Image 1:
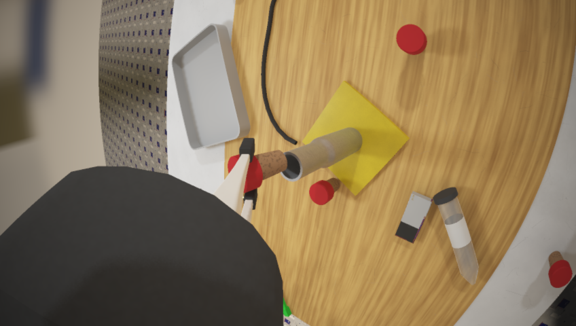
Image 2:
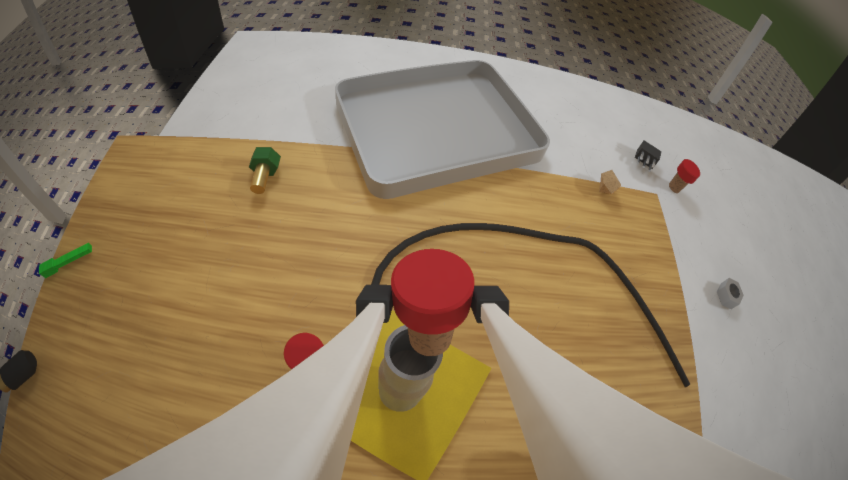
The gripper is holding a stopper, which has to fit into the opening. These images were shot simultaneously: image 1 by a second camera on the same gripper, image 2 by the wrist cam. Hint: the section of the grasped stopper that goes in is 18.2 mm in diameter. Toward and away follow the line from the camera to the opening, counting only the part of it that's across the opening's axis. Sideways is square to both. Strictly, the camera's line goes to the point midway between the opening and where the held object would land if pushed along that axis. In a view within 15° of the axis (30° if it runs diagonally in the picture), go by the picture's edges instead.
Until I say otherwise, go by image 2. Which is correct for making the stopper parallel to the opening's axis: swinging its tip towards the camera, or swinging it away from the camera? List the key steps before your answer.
Tip at (430, 337)
30 mm back along its center line: (432, 290)
If it were straight, that would be at (442, 311)
The difference has a component of 16.6 px away from the camera
At about 2.95 px/mm, that's 16.6 / 2.95 = 5.6 mm
Its rear end leans asin(5.6 / 30) = 11° that way, so its tip points towards the camera
Final answer: away
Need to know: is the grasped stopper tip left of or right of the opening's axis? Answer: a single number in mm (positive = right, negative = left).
+4.0
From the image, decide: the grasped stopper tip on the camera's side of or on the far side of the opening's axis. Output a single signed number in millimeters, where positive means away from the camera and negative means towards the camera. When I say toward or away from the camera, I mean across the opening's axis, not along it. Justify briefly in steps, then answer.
Image 2: tip at (430, 337), opening at (413, 351)
Image 1: tip at (280, 160), opening at (289, 166)
Let g be the gap along the axis, d the offset away from image 2's camera, and s the offset to the right in image 2
s ≈ 4.0 mm
In image 2 it looks 7.1 mm out along the axis: 0.25 g + 0.97 d - 0.05 s = 7.1
In image 1 it looks 4.4 mm out along the axis: 0.65 g + 0.43 d - 0.62 s = 4.4
Solving: g = 6.8 mm, d = 5.8 mm
Final answer: +5.8
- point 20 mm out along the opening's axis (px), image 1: (272, 174)
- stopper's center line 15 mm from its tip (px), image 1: (263, 166)
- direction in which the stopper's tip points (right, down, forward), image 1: [0.78, -0.27, 0.57]
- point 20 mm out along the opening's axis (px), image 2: (418, 337)
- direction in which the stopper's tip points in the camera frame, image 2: [0.00, 0.69, 0.72]
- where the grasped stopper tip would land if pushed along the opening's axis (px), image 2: (428, 342)
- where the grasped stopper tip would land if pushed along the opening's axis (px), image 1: (285, 158)
